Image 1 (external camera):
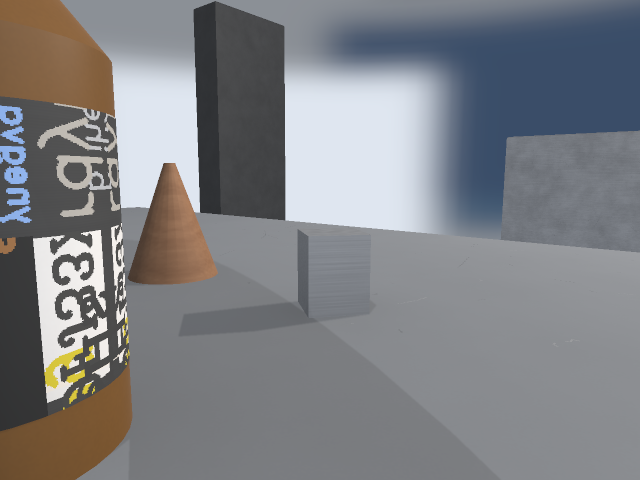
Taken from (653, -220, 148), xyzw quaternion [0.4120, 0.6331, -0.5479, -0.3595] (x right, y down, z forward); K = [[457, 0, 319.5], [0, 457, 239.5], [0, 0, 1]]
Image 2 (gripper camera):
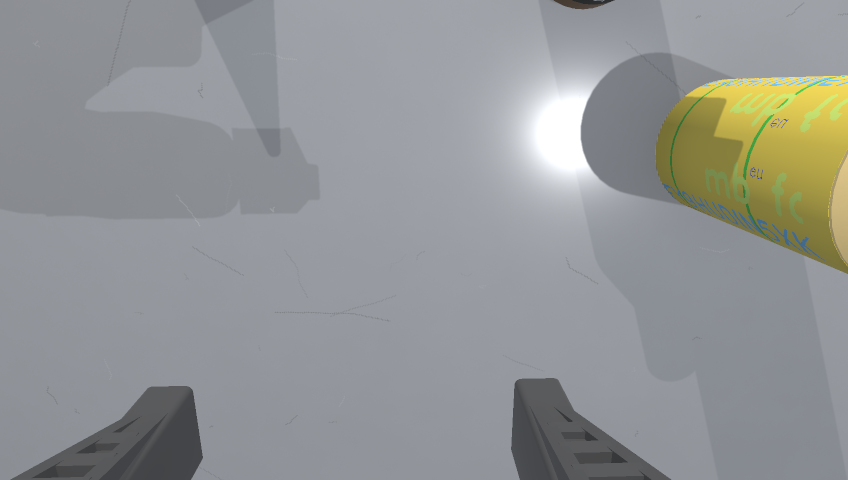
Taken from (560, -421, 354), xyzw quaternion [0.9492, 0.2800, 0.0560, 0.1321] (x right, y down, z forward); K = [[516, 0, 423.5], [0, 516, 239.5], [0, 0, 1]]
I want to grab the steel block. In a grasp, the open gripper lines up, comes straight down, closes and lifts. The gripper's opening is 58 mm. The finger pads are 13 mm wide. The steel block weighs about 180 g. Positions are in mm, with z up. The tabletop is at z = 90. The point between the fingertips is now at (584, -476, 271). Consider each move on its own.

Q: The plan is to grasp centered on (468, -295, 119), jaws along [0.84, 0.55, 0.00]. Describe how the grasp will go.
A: It's held firmly, and lifts cleanly.

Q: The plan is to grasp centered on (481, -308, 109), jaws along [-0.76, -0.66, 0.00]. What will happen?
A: It's held firmly, and lifts cleanly.

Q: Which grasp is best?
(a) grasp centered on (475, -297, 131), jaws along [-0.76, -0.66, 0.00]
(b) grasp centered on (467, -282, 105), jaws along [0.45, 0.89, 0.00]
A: (b)

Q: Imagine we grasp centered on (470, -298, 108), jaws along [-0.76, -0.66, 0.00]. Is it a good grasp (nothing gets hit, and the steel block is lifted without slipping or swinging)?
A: Yes

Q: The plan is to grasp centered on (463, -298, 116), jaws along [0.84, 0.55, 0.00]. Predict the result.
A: It's held firmly, and lifts cleanly.

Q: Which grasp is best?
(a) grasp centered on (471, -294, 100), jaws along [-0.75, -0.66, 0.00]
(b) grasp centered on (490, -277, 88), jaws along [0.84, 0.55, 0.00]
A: (a)
